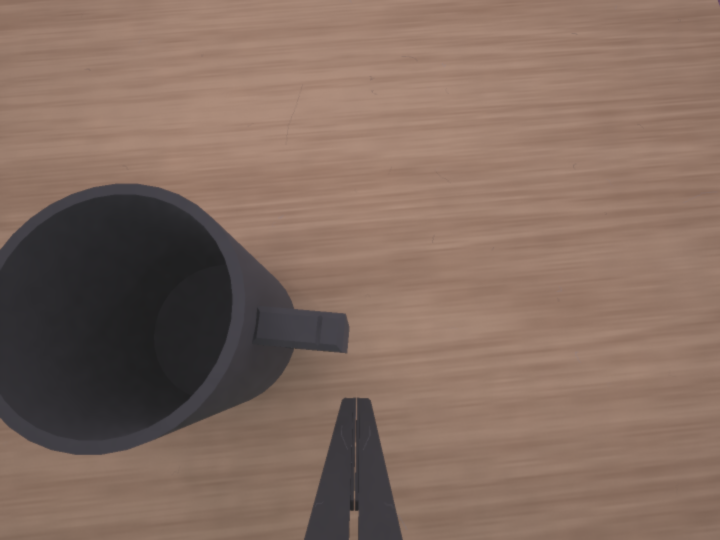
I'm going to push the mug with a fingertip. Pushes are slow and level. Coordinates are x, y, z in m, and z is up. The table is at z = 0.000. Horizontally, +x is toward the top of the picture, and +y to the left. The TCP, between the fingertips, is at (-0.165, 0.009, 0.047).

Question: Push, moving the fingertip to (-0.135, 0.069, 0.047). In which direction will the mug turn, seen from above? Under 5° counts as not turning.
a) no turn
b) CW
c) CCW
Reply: a
